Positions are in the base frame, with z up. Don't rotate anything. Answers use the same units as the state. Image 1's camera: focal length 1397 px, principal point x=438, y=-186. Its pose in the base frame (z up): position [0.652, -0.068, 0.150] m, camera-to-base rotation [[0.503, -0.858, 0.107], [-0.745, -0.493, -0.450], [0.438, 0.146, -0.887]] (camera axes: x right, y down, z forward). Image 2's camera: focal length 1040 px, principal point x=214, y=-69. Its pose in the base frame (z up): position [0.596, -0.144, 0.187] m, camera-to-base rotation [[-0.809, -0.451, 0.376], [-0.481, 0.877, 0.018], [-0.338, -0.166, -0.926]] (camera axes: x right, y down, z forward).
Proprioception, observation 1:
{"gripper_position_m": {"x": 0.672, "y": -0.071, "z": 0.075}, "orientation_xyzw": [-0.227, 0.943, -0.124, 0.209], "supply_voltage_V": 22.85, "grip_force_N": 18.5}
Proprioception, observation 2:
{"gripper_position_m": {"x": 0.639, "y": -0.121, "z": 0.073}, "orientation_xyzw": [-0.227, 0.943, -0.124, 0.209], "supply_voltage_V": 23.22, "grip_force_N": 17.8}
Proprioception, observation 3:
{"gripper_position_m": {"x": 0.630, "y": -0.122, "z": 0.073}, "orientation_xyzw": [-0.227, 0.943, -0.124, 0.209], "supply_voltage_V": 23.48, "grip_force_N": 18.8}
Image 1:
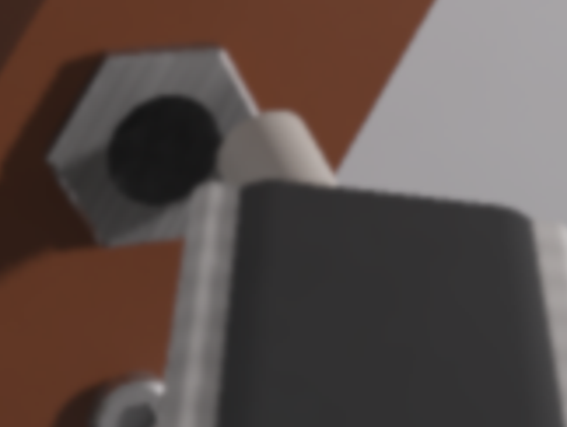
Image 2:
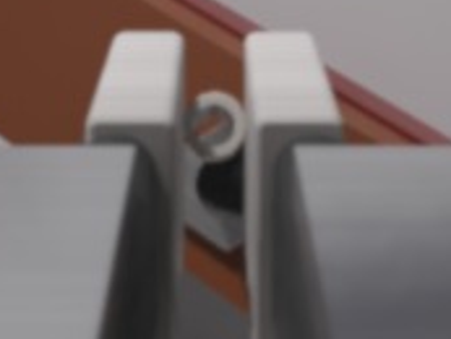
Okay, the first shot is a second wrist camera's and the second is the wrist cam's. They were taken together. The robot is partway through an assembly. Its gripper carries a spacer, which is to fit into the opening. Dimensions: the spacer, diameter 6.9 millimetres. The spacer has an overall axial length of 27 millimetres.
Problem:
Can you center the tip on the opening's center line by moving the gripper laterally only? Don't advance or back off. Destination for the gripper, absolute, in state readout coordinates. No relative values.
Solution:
{"x": 0.626, "y": -0.117, "z": 0.073}
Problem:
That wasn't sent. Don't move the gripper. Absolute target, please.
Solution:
{"x": 0.630, "y": -0.122, "z": 0.073}
